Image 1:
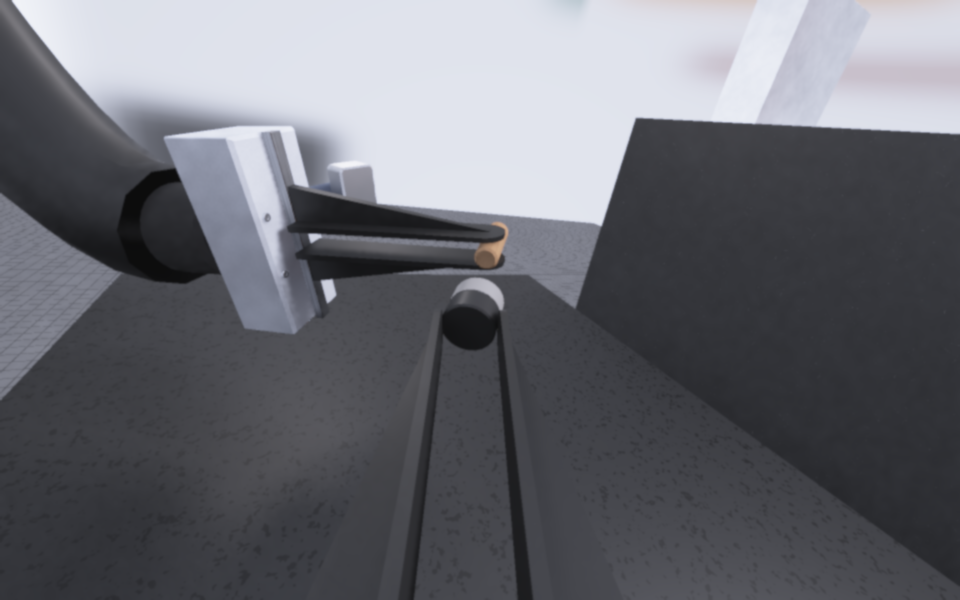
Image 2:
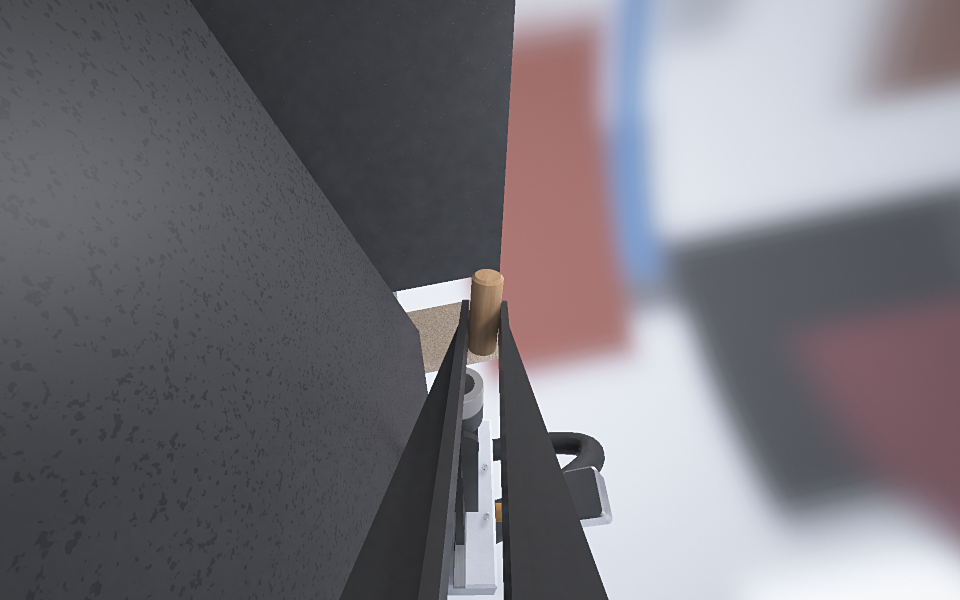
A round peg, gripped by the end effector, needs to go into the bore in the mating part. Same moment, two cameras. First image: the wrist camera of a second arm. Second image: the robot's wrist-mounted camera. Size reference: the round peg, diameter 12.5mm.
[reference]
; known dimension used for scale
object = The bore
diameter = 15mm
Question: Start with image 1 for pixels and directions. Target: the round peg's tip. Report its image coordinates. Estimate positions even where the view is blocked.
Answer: (485, 259)

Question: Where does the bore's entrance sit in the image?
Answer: (478, 299)

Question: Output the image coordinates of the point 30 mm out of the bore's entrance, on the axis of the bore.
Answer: (489, 271)

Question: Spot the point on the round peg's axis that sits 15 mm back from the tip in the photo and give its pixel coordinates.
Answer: (491, 246)

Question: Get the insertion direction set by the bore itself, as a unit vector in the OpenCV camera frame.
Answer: [-0.20, 0.50, -0.84]

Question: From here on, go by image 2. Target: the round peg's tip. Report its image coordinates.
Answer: (481, 348)

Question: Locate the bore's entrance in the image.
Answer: (459, 383)

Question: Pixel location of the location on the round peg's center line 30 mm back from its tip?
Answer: (486, 290)

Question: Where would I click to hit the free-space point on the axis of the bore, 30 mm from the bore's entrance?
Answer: (458, 334)

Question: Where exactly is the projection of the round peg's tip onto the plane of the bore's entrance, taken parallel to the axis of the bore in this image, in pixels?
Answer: (480, 385)

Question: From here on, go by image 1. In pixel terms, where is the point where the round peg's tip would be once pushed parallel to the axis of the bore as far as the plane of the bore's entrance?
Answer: (476, 280)

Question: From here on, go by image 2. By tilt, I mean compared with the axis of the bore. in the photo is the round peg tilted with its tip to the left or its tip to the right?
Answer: left

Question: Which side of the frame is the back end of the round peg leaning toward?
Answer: Right

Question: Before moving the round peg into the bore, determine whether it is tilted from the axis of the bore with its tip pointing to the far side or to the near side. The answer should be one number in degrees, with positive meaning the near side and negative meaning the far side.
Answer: 1

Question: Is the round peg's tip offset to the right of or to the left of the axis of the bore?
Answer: Right

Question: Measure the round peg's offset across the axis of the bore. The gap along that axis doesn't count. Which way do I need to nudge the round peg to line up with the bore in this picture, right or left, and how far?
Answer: Left, 10.2 mm

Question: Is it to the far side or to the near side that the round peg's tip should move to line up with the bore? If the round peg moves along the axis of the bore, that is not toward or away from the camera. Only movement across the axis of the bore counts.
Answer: Far side

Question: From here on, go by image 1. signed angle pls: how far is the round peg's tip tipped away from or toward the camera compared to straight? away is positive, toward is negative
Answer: +3°

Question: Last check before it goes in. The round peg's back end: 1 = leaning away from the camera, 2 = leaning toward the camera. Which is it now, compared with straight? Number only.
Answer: 2
